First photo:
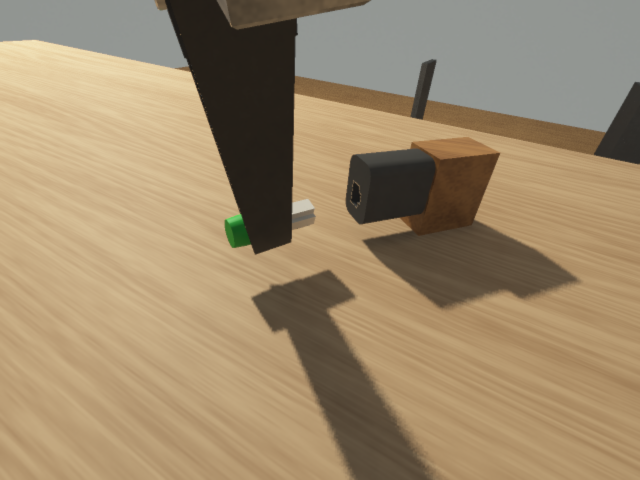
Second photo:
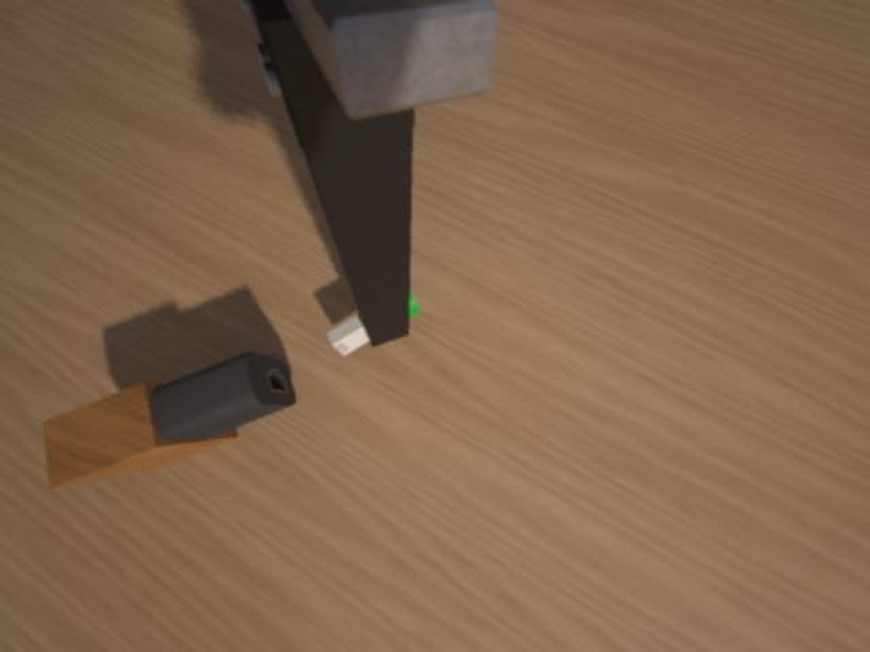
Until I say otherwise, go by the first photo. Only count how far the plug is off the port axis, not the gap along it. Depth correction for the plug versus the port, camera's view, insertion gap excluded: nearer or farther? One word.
farther
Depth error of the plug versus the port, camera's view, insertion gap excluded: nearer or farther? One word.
nearer
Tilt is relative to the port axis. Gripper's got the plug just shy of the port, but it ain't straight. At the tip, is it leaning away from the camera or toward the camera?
Away
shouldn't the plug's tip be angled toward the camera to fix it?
yes
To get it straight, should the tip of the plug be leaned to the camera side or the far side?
Lean it 8° to the camera side.
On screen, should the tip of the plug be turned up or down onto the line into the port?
down
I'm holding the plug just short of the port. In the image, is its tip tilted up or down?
Up
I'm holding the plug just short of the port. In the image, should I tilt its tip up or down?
Down
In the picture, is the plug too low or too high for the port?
It's too low in the picture.
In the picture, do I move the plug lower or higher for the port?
Move it higher in the picture.
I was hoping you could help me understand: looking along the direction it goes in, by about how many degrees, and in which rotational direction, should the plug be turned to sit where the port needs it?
16° counterclockwise
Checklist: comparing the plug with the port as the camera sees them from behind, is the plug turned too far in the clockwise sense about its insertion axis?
Yes
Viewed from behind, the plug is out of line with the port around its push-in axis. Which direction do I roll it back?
Counterclockwise
